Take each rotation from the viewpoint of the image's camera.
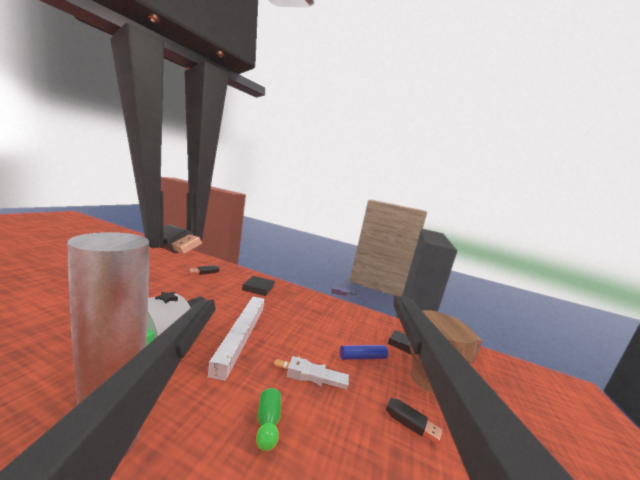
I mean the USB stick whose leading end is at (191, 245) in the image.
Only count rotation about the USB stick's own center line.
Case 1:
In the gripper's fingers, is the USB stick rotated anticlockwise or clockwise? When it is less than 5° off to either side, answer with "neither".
Anticlockwise
